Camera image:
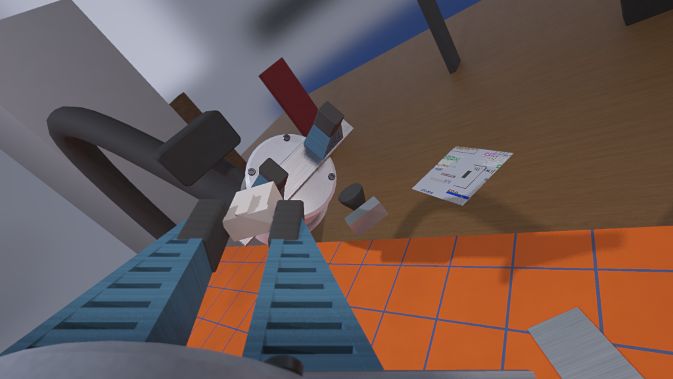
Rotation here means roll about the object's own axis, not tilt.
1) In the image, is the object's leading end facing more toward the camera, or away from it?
Away
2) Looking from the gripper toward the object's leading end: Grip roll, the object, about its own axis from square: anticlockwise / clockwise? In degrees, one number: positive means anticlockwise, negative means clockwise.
20
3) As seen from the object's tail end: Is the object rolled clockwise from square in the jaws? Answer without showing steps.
No
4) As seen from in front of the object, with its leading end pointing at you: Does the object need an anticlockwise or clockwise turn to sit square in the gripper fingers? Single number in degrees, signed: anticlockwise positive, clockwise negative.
20
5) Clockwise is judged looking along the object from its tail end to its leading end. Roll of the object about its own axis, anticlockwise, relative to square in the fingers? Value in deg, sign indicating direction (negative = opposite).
20
